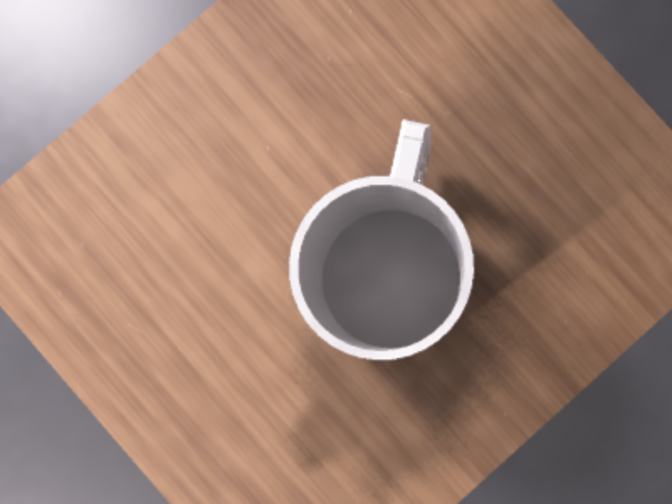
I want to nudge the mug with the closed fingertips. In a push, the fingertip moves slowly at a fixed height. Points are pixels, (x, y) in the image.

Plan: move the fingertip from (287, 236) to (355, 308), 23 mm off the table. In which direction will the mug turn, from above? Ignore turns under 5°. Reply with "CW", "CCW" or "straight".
CCW
